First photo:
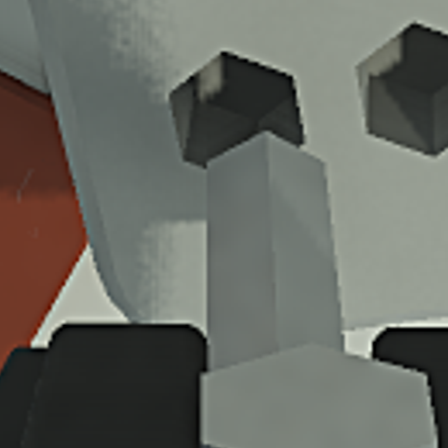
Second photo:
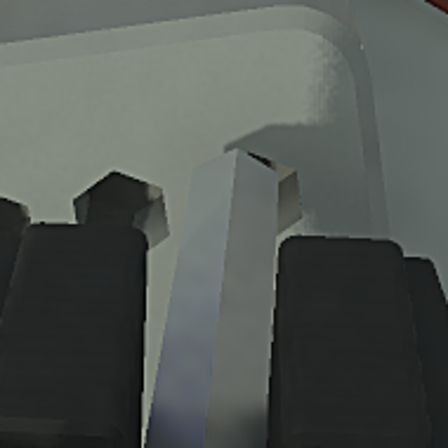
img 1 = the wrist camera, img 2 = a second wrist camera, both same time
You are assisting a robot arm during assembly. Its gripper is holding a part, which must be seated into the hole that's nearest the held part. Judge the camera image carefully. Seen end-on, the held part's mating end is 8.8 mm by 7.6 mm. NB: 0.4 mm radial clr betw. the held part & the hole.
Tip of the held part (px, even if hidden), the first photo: [265, 189]
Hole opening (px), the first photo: [237, 118]
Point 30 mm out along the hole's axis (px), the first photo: [206, 339]
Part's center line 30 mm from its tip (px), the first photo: [278, 427]
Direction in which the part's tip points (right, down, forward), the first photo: [-0.05, -0.53, 0.85]
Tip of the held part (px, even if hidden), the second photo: [235, 191]
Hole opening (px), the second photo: [255, 199]
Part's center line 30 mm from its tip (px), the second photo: [214, 378]
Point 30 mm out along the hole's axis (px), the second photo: [268, 380]
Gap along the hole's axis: 4.6 mm
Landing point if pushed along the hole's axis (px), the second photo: [234, 169]
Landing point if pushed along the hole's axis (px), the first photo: [268, 160]
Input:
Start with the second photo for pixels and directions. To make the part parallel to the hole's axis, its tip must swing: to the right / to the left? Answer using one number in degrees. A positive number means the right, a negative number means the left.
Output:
-4
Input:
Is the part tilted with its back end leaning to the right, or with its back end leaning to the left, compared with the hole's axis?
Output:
Left
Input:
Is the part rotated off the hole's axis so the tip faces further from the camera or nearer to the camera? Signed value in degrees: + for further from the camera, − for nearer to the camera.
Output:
0
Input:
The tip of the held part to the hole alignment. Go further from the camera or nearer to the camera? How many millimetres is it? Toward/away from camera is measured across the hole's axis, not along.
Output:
Further, 3.2 mm
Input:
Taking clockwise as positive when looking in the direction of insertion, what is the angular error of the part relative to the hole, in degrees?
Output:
11°
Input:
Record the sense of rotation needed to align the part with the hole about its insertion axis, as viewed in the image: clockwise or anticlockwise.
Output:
anticlockwise
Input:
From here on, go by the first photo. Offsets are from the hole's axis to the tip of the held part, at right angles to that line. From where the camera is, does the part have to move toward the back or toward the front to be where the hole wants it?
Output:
front
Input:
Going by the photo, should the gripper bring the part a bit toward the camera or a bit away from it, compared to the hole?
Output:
A bit toward the camera, 2.7 mm.
